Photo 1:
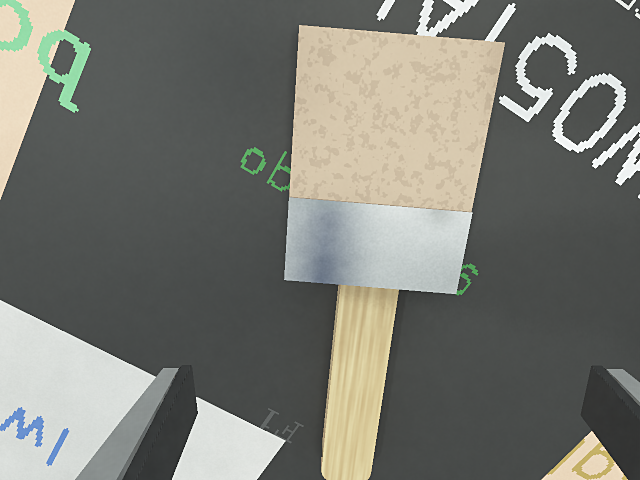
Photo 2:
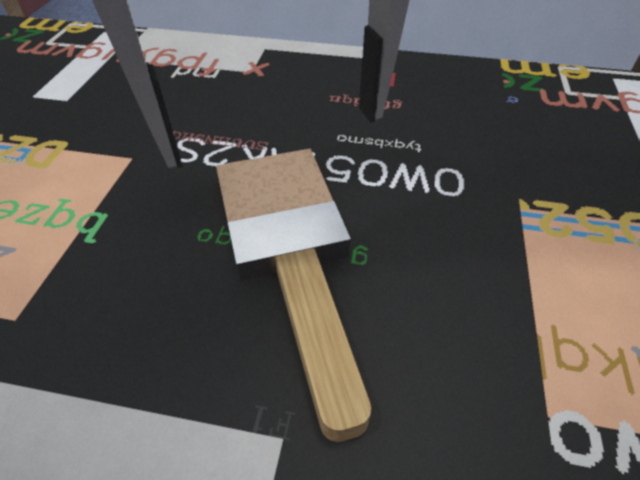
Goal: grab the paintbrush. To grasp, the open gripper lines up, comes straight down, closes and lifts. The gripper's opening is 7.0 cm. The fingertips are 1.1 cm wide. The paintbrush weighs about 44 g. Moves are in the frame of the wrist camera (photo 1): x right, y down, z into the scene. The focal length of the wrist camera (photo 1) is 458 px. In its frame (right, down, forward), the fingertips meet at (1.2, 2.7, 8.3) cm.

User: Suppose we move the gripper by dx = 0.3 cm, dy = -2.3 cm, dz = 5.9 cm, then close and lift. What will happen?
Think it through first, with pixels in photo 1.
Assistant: Open fingertips: (256, 254) and (482, 253)
Their height above the table: 0.7 cm
Way in: clear.
The fingers overlap it by 0.6 cm from their tips.
Width at the pads: 5.3 cm
Once gripped, the pads press on it about 5° from head-on.
Weight: about 44 g
Center of mass: (372, 249), 0.2 cm horizontally from the middle of where it's gripped
The pads can hold that.
Answer: It's held firmly, and lifts cleanly.
